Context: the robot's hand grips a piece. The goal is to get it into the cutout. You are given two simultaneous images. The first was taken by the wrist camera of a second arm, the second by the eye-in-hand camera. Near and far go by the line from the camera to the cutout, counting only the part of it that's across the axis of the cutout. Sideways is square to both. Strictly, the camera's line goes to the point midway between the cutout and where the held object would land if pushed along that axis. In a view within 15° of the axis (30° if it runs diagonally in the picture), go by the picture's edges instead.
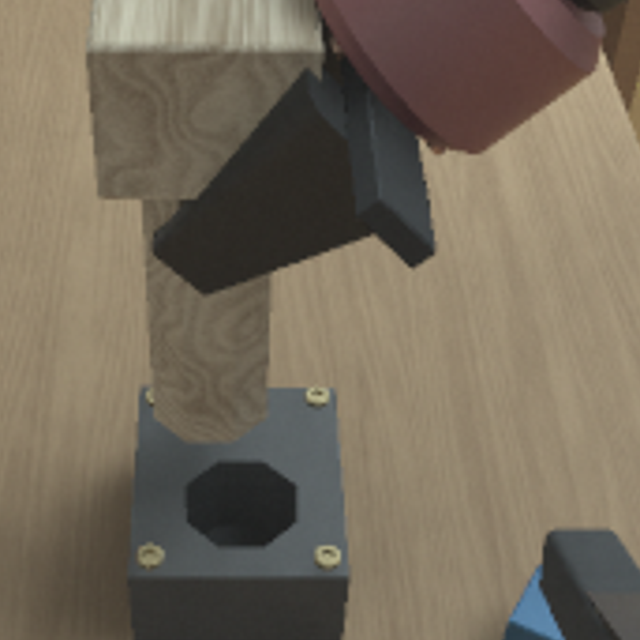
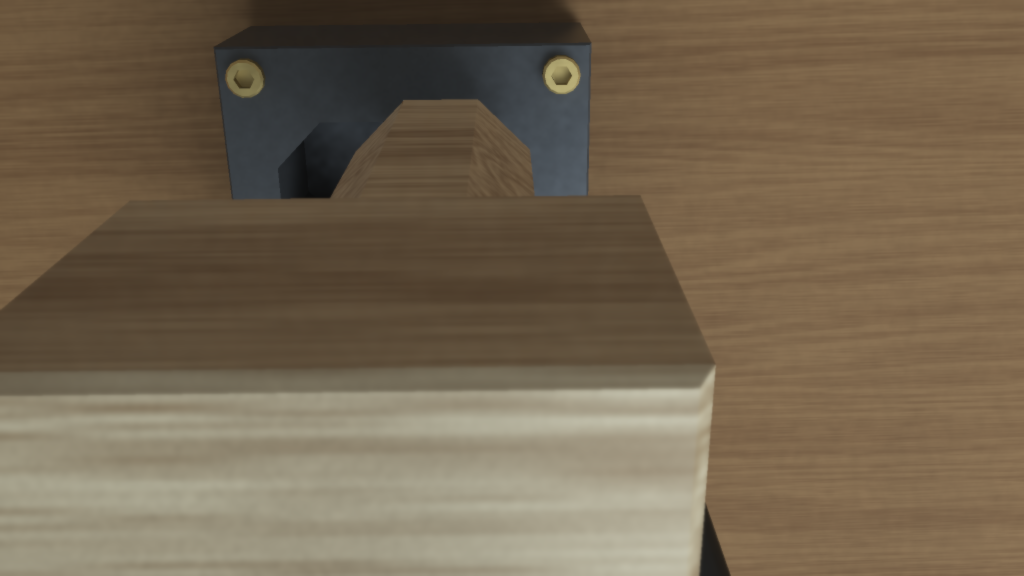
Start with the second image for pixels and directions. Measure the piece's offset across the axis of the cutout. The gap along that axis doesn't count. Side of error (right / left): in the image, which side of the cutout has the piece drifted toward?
Right
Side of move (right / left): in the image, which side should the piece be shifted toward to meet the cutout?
Left
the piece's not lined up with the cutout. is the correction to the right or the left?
to the left
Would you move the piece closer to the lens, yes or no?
No
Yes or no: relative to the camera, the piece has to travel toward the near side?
No
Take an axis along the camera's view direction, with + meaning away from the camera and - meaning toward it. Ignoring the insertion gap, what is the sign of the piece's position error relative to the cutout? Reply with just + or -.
-
